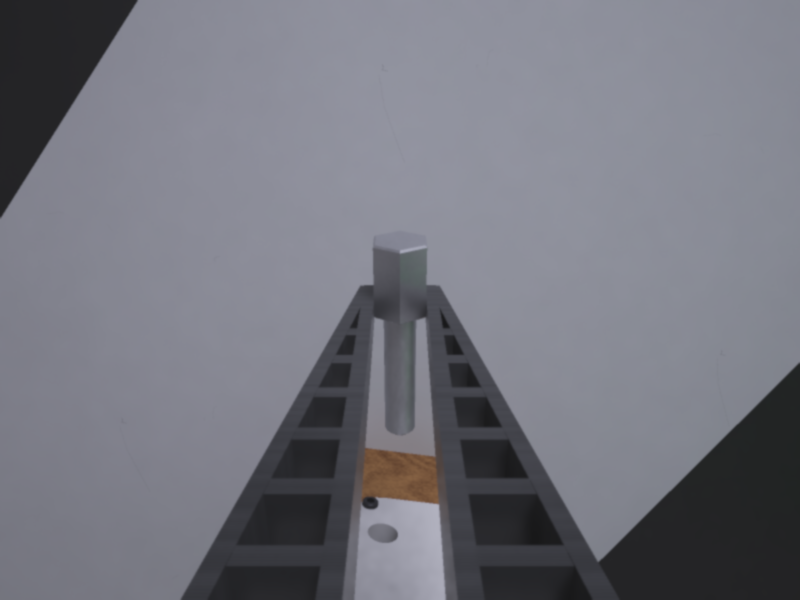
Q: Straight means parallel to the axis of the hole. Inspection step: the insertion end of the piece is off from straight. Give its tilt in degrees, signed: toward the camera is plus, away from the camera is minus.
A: -12°

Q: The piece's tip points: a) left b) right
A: b

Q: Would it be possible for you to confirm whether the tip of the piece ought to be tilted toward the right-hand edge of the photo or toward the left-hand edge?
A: It ought to be tilted toward the left-hand edge.

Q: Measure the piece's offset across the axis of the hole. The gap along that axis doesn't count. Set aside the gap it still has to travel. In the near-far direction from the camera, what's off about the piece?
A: It's too near the camera.
